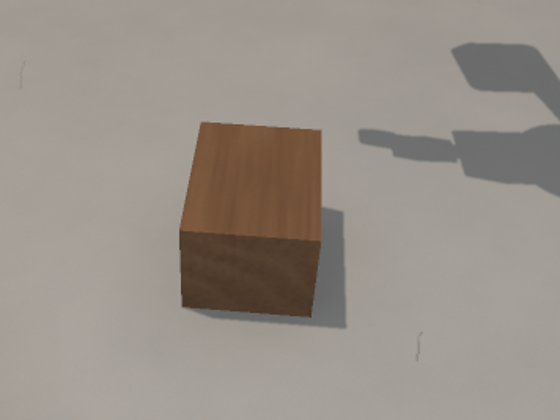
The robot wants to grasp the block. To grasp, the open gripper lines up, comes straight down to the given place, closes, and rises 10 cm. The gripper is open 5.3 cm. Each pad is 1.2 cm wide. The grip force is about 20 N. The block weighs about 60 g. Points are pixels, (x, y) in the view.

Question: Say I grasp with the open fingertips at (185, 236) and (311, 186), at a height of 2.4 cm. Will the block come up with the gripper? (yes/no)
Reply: no
